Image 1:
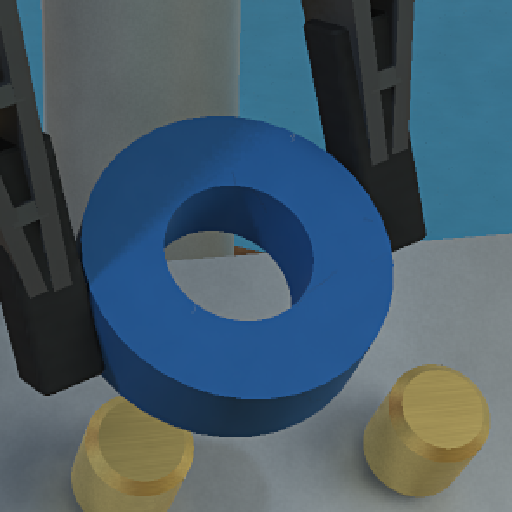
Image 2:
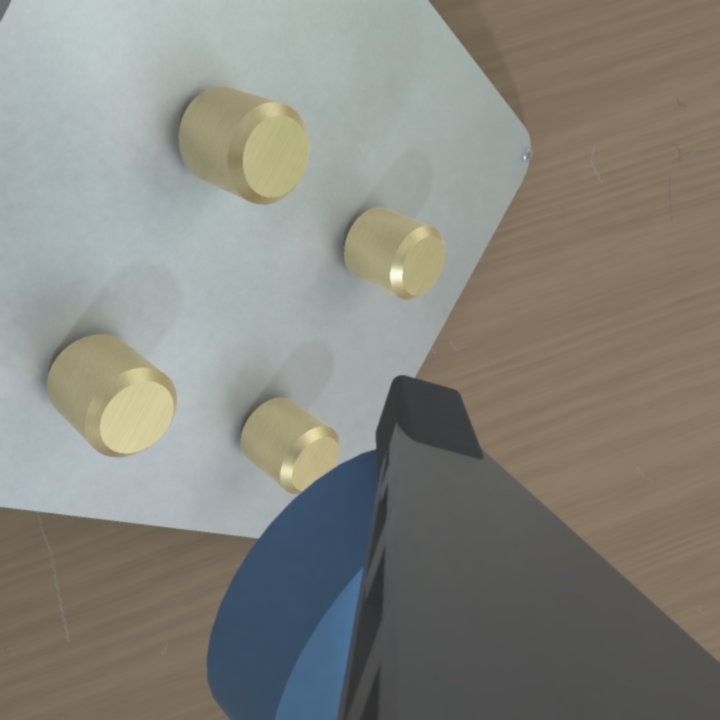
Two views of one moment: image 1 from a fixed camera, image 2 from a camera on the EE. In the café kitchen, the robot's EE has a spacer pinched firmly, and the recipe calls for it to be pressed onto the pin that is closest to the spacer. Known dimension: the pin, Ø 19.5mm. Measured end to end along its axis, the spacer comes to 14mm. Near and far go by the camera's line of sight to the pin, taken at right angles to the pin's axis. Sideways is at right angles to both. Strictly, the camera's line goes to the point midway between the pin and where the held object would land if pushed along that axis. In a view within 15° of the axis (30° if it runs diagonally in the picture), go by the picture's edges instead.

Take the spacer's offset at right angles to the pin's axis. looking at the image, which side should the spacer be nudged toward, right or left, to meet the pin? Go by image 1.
left
